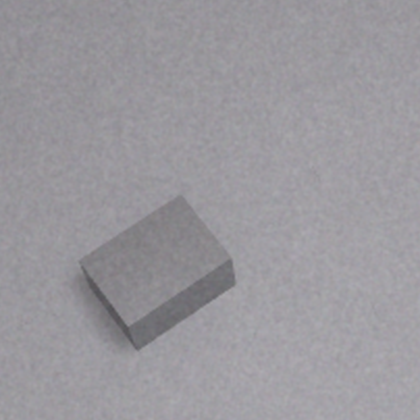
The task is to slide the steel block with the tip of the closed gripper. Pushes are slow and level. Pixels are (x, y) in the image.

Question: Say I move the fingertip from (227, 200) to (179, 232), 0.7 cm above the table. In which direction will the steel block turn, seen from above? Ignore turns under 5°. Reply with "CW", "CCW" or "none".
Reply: CCW
